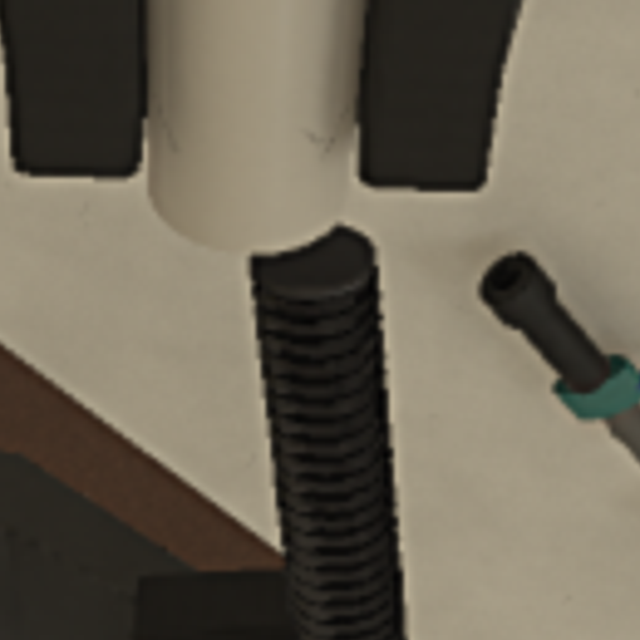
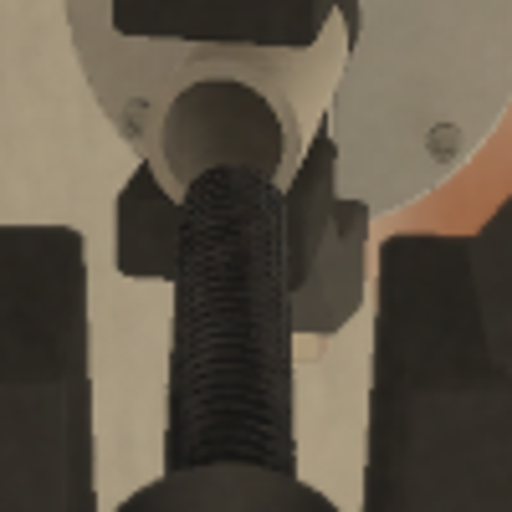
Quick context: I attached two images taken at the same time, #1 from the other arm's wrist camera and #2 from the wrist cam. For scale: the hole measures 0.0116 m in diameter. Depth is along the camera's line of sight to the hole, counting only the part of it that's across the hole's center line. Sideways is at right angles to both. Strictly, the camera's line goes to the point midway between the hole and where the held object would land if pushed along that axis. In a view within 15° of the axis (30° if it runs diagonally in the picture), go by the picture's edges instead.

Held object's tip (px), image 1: [312, 254]
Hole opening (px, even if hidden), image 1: [249, 185]
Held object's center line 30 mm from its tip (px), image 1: [341, 550]
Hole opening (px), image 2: [222, 141]
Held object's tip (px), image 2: [233, 211]
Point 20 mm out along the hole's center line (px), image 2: [183, 204]
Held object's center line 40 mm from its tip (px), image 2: [230, 441]
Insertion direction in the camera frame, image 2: [0.13, -0.52, 0.84]
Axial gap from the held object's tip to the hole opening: 0.005 m
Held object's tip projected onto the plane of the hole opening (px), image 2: [241, 195]
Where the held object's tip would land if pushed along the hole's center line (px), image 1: [315, 205]
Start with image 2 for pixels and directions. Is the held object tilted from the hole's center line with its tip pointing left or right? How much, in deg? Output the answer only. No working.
Left, 11.4 deg
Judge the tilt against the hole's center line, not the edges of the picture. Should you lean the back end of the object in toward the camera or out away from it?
toward
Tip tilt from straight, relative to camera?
2.5° toward the camera.
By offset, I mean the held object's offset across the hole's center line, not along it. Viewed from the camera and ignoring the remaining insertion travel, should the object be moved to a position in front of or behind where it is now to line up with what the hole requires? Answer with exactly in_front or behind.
in_front
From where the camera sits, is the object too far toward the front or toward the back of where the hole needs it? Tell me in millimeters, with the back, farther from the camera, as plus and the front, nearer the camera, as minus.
+3 mm
